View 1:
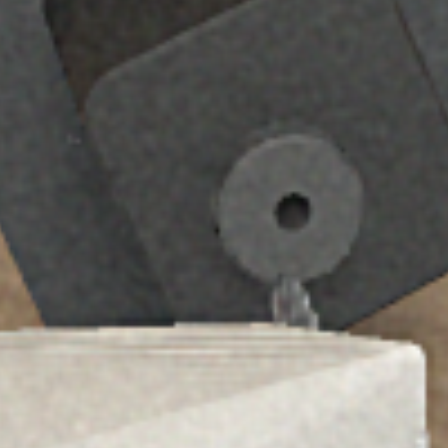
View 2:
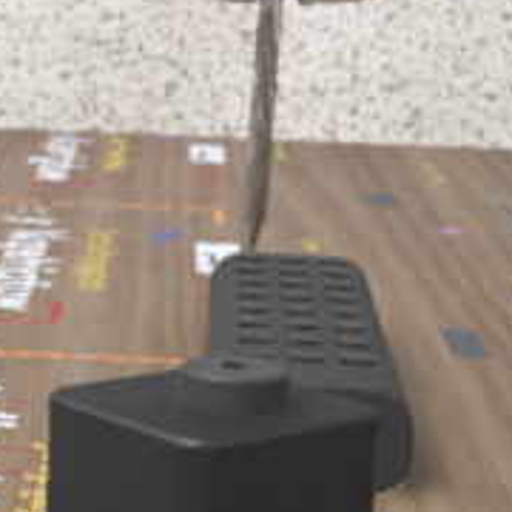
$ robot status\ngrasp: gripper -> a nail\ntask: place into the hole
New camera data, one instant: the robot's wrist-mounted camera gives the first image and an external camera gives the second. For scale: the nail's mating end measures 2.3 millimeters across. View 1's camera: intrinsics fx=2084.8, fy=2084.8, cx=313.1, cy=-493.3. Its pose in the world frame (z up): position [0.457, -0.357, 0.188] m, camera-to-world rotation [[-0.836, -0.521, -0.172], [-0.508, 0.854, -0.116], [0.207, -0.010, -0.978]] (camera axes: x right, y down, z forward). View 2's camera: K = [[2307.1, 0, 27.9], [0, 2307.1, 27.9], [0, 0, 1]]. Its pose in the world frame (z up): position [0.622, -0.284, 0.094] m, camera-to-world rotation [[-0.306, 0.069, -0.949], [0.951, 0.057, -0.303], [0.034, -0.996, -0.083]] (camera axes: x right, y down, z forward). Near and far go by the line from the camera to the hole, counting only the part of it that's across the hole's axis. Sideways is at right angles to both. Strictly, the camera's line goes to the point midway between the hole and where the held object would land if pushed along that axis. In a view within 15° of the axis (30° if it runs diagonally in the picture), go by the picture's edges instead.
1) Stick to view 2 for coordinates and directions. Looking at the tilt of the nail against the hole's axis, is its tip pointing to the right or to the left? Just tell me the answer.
left

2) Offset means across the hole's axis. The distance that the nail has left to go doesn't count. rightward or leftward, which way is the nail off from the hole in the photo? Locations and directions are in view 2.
rightward

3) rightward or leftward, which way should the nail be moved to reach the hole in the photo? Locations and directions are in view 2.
leftward

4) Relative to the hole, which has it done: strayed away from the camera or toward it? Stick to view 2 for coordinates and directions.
toward

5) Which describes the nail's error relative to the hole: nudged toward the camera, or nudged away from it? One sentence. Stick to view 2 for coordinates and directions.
It's nudged toward the camera.

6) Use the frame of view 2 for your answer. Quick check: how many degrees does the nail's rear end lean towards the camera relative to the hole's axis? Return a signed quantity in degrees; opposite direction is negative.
+2.3
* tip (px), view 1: [279, 276]
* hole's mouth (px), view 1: [292, 212]
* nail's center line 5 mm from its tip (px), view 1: [291, 306]
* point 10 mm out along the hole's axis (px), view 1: [323, 261]
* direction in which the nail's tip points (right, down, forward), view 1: [-0.16, -0.01, 0.99]
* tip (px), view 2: [251, 250]
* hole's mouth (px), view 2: [234, 366]
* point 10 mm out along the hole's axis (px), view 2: [238, 263]
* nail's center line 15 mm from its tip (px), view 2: [263, 93]
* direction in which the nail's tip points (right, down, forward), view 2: [-0.06, 0.99, 0.13]
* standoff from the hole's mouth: 11.9 mm
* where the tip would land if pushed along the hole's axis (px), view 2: [246, 373]
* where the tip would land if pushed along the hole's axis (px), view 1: [247, 217]
